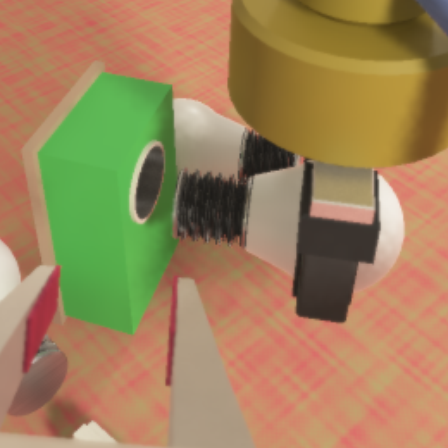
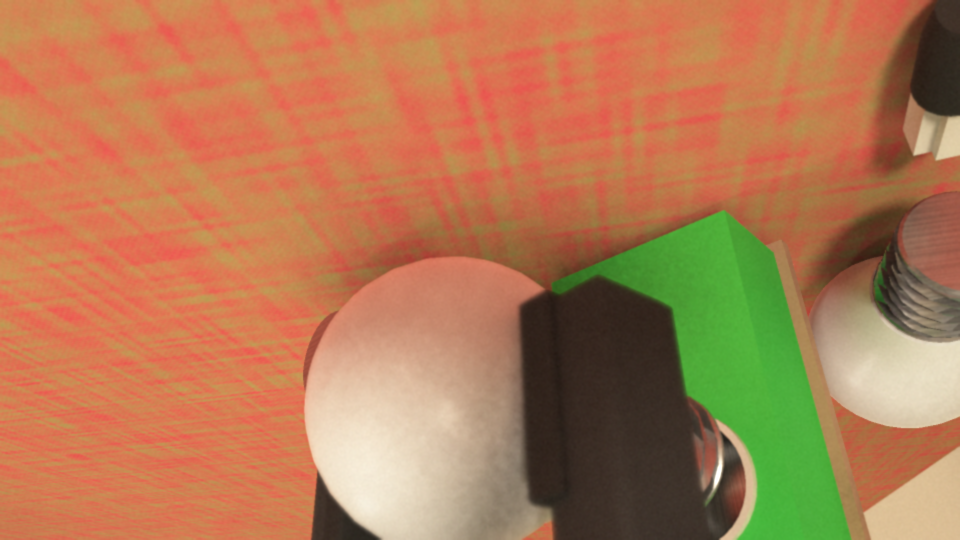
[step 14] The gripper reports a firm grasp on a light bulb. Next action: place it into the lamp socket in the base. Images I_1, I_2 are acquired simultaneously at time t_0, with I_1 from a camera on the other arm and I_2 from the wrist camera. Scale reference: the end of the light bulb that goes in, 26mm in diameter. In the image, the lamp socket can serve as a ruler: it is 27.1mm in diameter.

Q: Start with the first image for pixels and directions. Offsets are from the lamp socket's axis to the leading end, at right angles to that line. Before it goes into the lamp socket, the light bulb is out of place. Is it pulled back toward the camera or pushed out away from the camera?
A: Pulled back

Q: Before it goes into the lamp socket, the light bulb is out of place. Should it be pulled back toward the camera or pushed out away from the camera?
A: Pushed out

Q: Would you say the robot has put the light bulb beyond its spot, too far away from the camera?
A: No

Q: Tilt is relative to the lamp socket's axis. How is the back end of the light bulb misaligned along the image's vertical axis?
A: Tilted up

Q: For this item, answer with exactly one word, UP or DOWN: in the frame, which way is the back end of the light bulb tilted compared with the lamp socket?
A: UP

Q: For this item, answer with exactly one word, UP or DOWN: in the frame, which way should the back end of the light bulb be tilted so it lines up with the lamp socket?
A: DOWN

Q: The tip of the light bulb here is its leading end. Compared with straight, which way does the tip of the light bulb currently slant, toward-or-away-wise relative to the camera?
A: Toward the camera

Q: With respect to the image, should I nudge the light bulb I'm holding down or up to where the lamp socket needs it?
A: up
